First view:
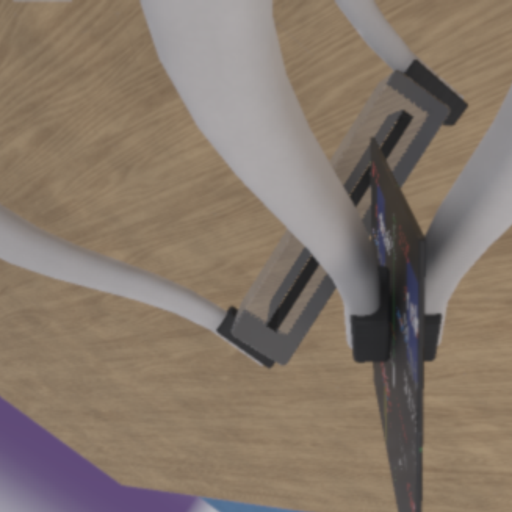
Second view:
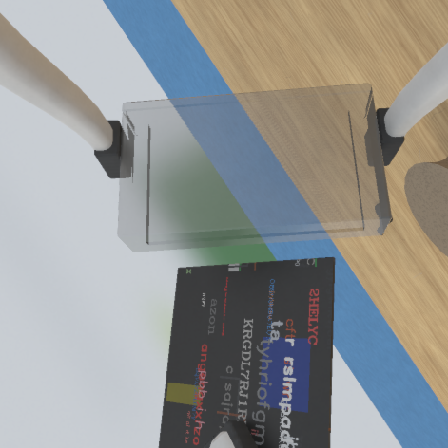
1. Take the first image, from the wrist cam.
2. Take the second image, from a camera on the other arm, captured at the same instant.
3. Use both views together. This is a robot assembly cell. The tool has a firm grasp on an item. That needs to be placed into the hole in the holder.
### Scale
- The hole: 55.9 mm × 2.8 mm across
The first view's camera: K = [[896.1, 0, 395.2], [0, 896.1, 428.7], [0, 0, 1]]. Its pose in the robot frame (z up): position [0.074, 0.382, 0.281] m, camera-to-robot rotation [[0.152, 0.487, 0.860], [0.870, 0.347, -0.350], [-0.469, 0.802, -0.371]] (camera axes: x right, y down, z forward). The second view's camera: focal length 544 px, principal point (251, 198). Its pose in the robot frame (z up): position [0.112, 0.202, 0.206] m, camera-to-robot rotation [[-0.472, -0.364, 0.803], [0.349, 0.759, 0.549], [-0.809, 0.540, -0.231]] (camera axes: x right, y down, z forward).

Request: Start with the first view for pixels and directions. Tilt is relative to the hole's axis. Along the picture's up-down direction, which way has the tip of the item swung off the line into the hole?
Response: Upward
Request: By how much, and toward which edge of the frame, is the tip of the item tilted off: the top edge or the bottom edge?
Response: 8° toward the top edge
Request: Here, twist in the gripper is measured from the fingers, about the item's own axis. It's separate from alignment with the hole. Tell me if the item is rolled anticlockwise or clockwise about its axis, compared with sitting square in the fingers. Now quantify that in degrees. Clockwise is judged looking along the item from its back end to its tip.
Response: 0°
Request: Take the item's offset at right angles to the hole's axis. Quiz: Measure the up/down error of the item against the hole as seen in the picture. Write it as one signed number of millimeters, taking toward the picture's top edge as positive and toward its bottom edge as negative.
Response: -8.4 mm
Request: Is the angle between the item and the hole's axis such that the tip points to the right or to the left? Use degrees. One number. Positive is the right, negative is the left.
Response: 0
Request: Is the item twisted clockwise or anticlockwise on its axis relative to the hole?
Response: anticlockwise
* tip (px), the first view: (373, 264)
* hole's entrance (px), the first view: (338, 224)
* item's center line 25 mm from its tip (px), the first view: (382, 299)
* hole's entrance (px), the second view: (255, 236)
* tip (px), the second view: (247, 262)
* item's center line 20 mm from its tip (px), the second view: (242, 338)
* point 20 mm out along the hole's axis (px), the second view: (259, 314)
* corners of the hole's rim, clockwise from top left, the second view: (146, 242), (364, 227), (363, 230), (148, 245)
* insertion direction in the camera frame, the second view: [-0.05, -0.93, 0.36]
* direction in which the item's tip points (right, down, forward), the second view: [0.07, -0.96, 0.28]
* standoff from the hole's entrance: 4.1 mm
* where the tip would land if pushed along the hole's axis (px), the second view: (247, 248)
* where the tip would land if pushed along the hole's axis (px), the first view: (372, 262)
